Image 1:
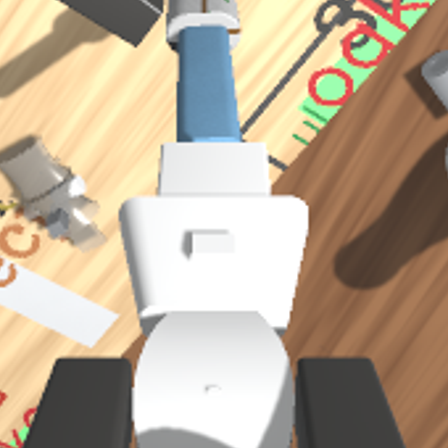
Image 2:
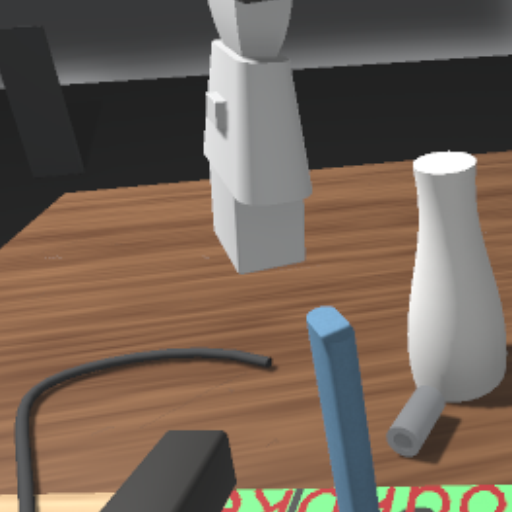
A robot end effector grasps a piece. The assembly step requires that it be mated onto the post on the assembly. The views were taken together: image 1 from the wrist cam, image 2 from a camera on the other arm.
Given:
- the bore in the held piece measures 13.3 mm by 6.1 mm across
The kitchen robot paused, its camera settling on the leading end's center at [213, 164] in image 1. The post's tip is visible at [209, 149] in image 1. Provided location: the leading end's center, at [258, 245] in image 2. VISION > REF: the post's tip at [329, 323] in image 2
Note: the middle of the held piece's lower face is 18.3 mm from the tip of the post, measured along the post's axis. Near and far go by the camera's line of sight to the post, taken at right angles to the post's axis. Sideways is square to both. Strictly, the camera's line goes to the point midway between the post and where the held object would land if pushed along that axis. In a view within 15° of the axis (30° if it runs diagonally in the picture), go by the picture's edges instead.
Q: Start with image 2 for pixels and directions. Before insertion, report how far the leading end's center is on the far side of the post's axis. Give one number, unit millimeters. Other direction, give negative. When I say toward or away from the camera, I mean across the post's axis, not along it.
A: -1.7
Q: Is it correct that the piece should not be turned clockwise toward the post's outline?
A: Yes
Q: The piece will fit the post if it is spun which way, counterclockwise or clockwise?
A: counterclockwise
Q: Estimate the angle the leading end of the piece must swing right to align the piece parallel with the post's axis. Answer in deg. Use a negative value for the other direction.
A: 7
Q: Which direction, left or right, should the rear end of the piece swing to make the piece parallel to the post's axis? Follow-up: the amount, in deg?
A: 7° left
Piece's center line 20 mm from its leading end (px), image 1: [213, 258]
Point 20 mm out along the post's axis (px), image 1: [212, 216]
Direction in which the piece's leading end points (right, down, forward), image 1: [0.00, -0.51, 0.86]
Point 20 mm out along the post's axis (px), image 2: [313, 221]
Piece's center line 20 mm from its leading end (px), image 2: [252, 124]
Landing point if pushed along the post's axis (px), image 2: [276, 342]
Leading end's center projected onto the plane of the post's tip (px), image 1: [210, 108]
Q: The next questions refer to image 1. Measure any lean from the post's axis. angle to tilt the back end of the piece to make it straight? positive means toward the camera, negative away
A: +7°
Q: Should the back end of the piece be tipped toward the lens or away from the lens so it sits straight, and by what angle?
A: Toward the lens, 7°
